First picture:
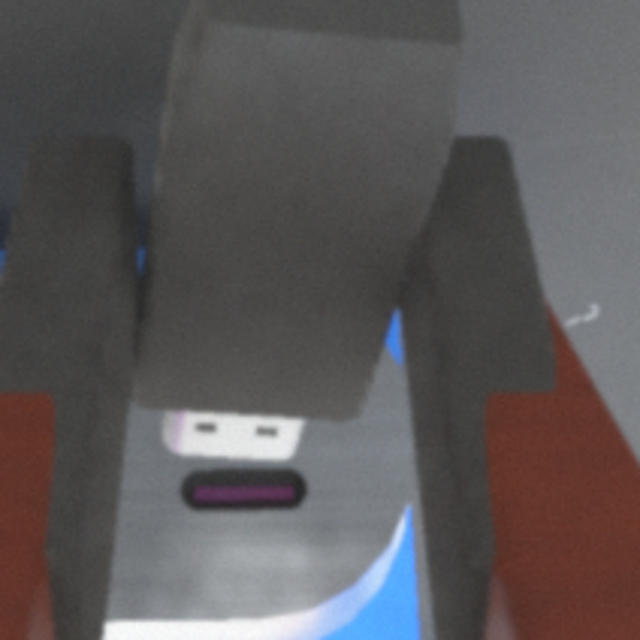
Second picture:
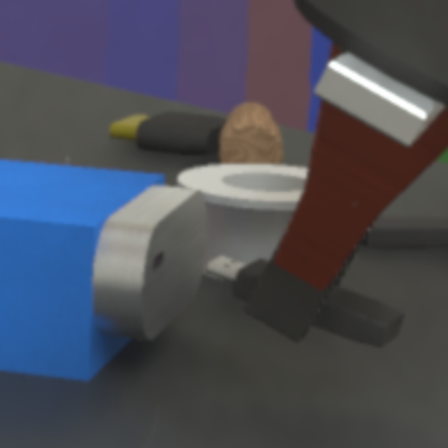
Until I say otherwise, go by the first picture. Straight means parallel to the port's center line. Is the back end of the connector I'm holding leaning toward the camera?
No.
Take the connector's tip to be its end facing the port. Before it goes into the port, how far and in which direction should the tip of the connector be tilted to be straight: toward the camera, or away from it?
11.6° away from the camera
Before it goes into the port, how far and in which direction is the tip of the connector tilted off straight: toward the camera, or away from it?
11.6° toward the camera
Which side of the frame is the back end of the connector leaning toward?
Right
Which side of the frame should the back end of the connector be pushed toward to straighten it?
Left
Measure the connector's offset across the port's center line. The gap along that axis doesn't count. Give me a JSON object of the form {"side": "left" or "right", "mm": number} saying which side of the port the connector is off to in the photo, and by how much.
{"side": "left", "mm": 0.8}
